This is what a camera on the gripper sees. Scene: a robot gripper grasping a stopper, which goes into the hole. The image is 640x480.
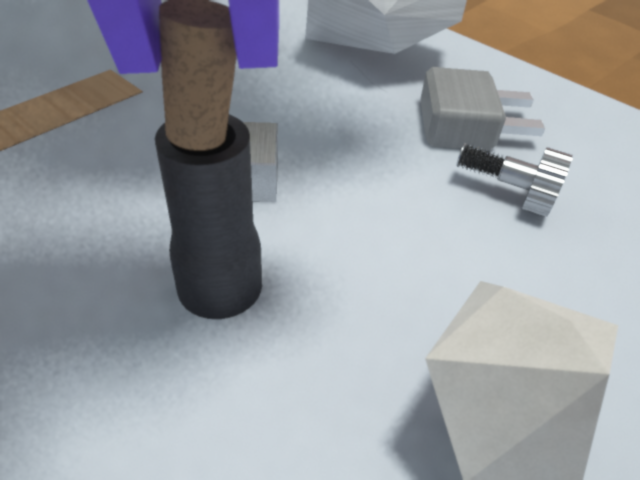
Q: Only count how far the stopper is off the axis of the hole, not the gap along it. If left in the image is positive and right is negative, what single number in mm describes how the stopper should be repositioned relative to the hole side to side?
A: -1.6 mm
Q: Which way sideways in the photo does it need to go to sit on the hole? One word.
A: right
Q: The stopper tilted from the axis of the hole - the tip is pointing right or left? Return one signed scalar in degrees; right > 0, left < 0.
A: -8
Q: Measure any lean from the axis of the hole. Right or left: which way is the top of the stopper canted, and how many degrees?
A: Right, 8 degrees
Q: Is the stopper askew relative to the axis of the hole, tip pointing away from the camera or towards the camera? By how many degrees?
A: 4° towards
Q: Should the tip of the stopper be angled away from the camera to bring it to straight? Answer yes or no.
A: yes
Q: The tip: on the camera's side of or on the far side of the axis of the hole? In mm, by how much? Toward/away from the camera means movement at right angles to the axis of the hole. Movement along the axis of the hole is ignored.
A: 2.8 mm to the camera's side
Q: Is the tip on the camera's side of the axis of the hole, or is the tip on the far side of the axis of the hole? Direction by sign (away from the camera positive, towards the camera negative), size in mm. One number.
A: -2.8
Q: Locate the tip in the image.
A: [195, 134]
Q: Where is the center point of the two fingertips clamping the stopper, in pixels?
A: [202, 49]
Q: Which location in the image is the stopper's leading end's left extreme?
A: [165, 133]
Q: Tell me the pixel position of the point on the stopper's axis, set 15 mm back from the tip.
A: [198, 74]
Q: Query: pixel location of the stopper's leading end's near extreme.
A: [197, 150]
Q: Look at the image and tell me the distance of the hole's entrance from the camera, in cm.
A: 14.0 cm
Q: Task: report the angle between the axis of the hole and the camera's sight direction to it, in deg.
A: 55
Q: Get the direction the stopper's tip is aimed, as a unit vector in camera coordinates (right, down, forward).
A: [-0.18, 0.75, 0.64]
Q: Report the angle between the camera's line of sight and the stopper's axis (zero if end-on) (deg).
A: 59
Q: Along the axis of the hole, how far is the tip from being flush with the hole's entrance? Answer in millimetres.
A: 2.7 mm
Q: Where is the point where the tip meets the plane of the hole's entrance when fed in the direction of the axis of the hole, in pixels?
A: [197, 143]
